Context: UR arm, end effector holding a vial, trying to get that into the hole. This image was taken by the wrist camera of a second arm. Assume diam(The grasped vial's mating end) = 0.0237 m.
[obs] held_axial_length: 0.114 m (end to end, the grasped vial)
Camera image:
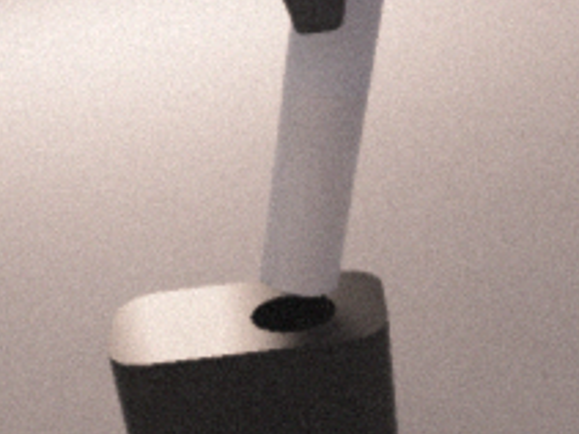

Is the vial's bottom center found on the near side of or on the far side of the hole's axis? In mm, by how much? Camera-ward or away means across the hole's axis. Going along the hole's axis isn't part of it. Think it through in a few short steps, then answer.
Bottom at (297, 283), hole at (293, 312)
Gap along the axis ≈ 7.5 mm
Pushed straight in, it lands at (300, 306)
Its miss has a component of 5.3 px to the far side
Scale that way ≈ 1.49 px/mm
Offset = 5.3 / 1.49 = 3.6 mm
So: far side, 3.6 mm

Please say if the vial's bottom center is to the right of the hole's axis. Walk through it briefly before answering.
Bottom at (297, 283), hole at (293, 312)
Gap along the axis ≈ 7.5 mm
Pushed straight in, it lands at (300, 306)
Its miss has a component of 8.3 px right
Scale that way ≈ 3.36 px/mm
Offset = 8.3 / 3.36 = 2.5 mm
So: yes

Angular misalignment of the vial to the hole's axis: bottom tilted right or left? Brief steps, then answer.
Bottom at (297, 283)
50 mm back along its center line: (322, 111)
If it were straight, that would be at (275, 115)
The difference has a component of 47.3 px right
At about 3.67 px/mm, that's 47.3 / 3.67 = 12.9 mm
Its tail end leans asin(12.9 / 50) = 15° that way, so its bottom points left
So: left
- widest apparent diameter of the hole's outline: 86 px
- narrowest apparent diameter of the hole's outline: 38 px
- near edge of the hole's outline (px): (295, 332)
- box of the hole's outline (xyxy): [250, 293, 336, 332]
